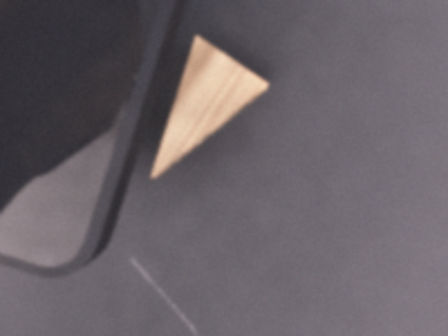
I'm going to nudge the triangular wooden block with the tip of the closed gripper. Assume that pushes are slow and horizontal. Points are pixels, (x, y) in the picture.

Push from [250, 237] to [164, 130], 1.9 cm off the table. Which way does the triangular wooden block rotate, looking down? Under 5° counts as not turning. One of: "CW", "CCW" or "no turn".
CW
